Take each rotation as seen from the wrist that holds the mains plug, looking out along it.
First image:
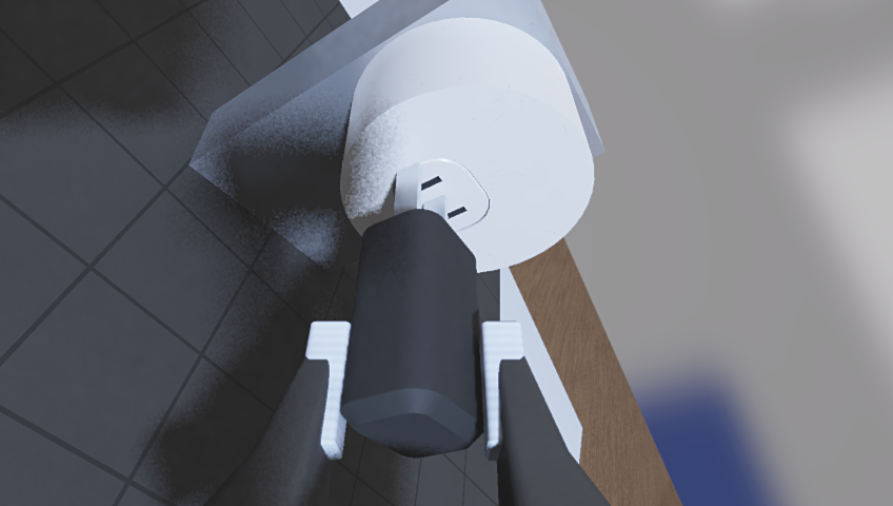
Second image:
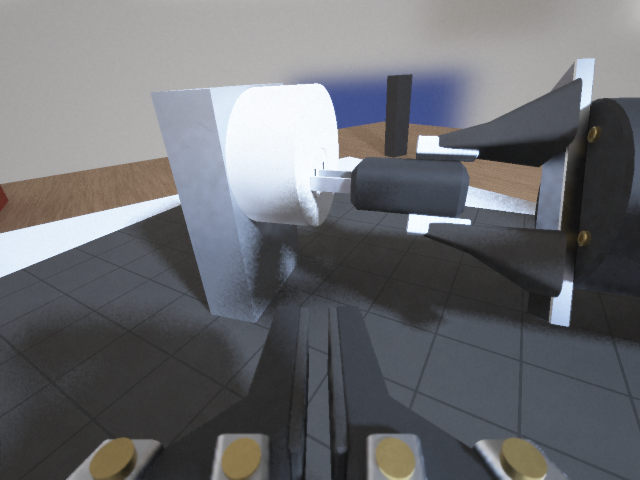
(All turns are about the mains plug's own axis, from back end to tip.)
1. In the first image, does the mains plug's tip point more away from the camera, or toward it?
away

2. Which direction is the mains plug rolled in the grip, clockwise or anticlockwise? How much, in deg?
30° anticlockwise
